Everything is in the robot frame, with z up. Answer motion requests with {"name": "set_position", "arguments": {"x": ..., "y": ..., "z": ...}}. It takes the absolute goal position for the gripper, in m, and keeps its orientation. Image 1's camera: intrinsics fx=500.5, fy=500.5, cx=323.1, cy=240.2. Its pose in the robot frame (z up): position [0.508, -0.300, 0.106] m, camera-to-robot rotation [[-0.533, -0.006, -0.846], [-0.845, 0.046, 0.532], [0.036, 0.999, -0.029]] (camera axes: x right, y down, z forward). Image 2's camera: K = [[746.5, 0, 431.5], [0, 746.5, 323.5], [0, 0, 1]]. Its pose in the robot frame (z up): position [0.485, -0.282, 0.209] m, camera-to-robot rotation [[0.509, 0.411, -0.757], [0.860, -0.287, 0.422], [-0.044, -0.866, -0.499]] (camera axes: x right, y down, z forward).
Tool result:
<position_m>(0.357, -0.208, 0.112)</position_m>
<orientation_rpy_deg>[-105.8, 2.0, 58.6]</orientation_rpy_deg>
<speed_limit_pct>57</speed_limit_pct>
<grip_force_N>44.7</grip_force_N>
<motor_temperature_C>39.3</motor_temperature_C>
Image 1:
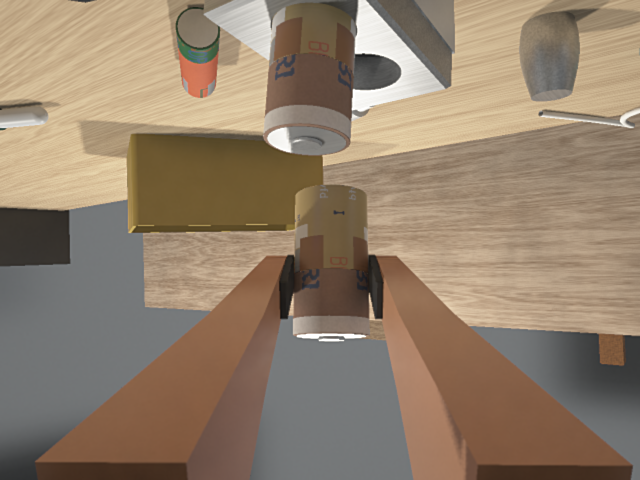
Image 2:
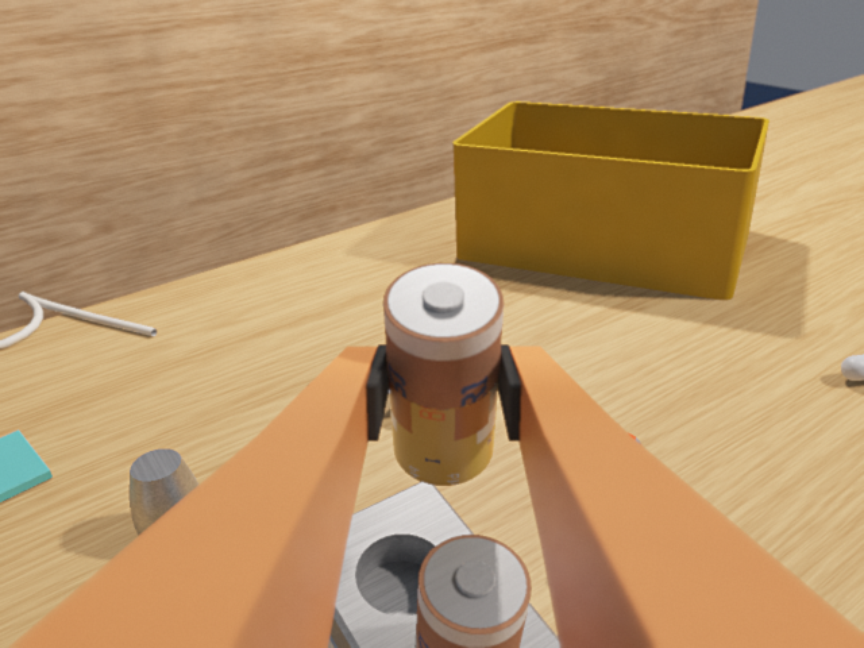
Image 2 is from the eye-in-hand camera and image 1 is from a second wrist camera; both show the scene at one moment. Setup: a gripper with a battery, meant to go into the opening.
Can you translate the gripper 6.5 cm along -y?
{"name": "set_position", "arguments": {"x": 0.357, "y": -0.273, "z": 0.112}}

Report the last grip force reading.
44.7 N
